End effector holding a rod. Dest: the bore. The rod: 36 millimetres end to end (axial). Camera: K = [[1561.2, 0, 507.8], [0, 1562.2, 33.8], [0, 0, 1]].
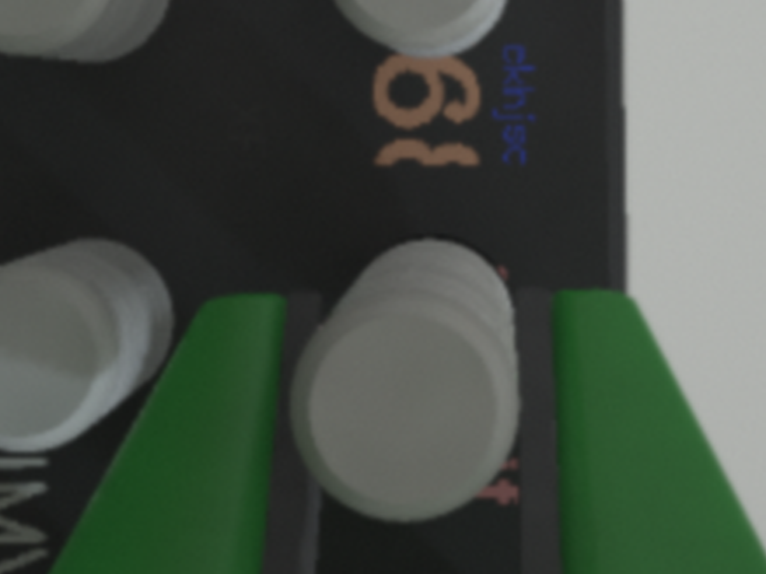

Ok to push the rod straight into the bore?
Yes. It's lined up and straight, so guide it straight in.
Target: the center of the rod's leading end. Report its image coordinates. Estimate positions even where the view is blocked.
(430, 321)
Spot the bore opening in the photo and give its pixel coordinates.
(431, 316)
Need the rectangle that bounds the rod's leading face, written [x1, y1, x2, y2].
[364, 255, 496, 388]
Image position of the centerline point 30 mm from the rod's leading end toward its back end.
(409, 389)
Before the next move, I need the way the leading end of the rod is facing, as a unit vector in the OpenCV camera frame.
[-0.01, 0.05, 1.00]
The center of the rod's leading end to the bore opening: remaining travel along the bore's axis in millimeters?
Unclear from nearly end-on: about 0 to 11 mm. A look from the side would help.
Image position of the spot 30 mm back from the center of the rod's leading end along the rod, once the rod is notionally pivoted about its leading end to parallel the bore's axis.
(409, 391)
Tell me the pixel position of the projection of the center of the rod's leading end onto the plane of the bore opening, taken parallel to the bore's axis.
(431, 316)
